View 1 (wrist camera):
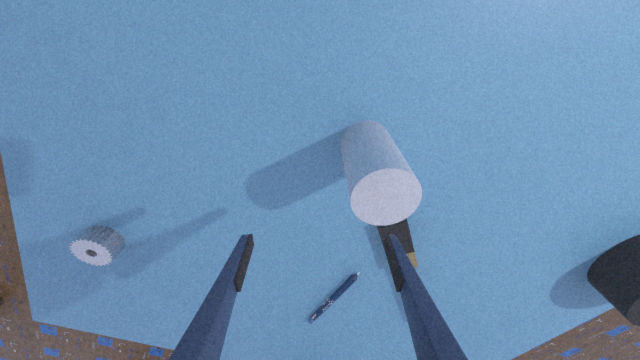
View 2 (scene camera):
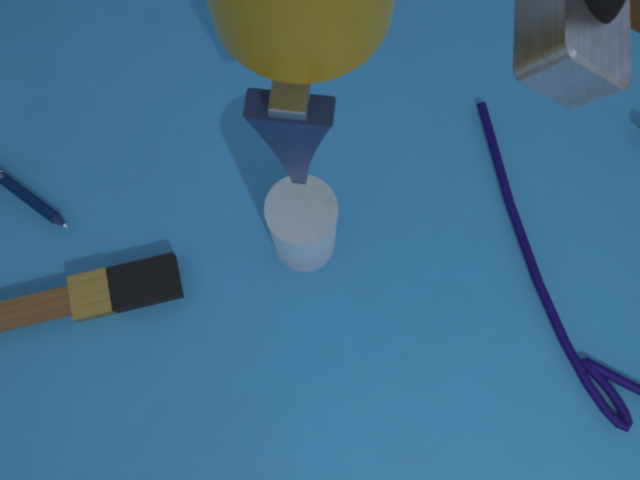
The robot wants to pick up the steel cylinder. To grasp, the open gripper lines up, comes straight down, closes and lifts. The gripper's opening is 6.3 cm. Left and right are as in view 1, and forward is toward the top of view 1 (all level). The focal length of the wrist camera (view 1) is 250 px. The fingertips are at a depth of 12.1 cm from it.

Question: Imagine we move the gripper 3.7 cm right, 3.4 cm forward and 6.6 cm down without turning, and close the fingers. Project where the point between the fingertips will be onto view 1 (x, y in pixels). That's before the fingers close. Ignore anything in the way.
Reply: [377, 124]

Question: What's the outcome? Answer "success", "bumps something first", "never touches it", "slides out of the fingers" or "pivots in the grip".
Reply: never touches it
